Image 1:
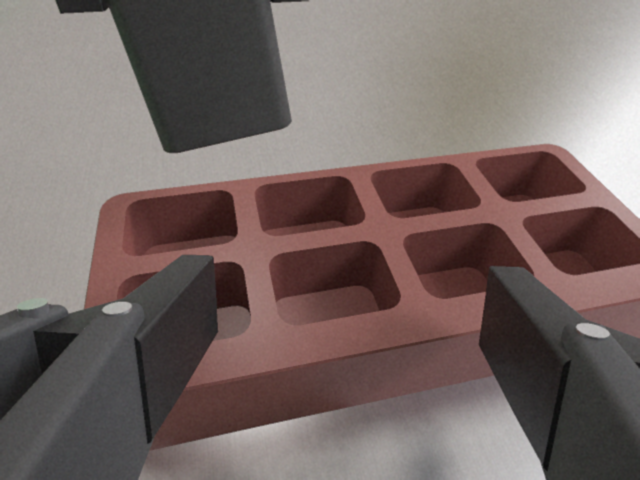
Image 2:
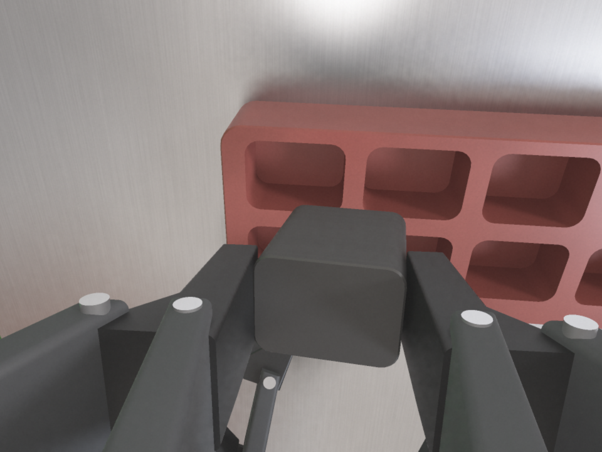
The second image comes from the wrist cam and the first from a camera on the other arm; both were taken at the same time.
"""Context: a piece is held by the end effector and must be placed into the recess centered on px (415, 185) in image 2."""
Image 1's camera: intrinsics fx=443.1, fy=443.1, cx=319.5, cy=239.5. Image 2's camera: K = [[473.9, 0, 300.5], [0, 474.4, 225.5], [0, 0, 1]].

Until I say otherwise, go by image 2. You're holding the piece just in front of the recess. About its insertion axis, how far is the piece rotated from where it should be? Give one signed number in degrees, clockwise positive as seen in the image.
-2°
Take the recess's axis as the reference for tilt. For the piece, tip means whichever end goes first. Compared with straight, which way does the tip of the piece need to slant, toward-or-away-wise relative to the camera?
Toward the camera
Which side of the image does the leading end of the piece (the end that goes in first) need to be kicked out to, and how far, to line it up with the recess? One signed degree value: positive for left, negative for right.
5°
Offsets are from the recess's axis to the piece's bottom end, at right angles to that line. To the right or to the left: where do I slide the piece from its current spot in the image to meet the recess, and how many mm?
To the right, 25 mm
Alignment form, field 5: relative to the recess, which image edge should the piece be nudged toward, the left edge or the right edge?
Right edge
